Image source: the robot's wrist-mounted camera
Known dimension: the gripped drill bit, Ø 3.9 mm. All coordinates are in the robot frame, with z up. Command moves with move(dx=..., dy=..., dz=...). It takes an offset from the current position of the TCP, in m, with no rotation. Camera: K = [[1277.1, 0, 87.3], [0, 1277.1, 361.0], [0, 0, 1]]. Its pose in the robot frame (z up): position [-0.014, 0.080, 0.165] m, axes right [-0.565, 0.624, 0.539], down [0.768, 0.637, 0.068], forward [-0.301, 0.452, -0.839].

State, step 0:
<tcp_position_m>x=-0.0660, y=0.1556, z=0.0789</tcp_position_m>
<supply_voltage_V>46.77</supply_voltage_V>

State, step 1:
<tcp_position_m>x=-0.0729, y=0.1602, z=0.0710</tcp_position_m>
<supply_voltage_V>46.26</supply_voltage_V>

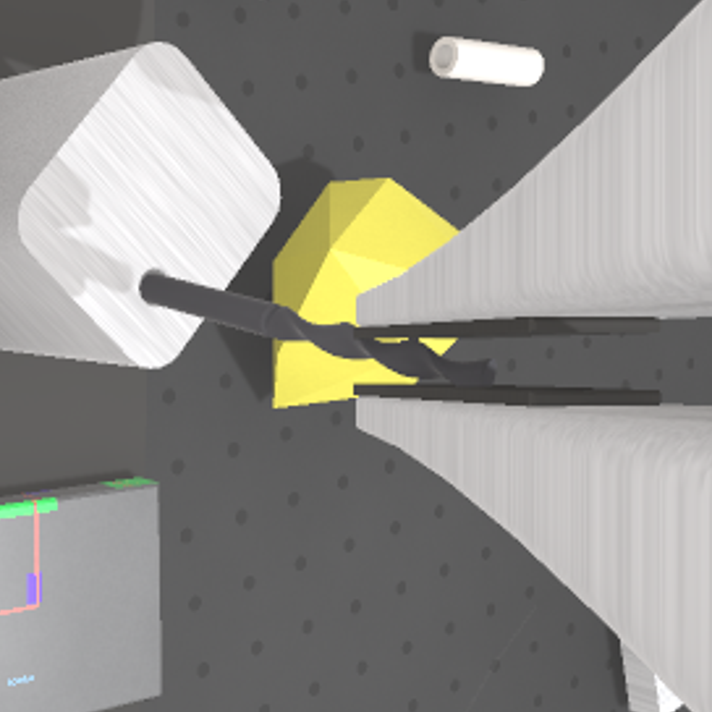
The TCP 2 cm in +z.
move(dx=0.0000, dy=0.0000, dz=0.0200)
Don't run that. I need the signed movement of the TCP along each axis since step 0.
x=-0.0069, y=0.0046, z=-0.0079
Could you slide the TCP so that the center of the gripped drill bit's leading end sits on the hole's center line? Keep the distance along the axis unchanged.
move(dx=-0.0026, dy=0.0030, dz=0.0000)
